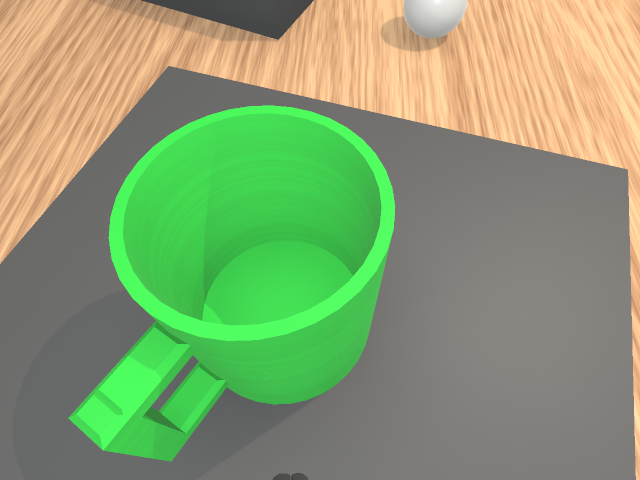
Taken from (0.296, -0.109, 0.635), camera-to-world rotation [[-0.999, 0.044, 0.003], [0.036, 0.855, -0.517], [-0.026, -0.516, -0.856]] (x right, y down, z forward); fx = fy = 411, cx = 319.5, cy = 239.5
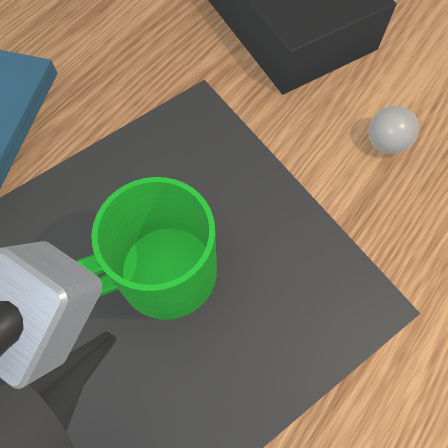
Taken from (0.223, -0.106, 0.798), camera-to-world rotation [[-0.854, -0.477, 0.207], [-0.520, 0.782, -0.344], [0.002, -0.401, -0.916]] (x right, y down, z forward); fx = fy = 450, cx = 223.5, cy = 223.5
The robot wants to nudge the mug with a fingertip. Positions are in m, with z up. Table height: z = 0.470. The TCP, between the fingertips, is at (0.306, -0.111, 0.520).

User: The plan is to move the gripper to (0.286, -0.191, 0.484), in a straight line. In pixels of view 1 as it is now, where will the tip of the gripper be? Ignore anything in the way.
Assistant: (345, 257)

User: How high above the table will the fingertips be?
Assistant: 0.014 m

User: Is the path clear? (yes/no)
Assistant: no

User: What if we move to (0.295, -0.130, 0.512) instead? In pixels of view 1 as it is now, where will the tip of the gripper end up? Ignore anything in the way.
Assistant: (332, 401)

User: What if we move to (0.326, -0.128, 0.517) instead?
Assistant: (218, 411)

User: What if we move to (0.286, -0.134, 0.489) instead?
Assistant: (358, 399)
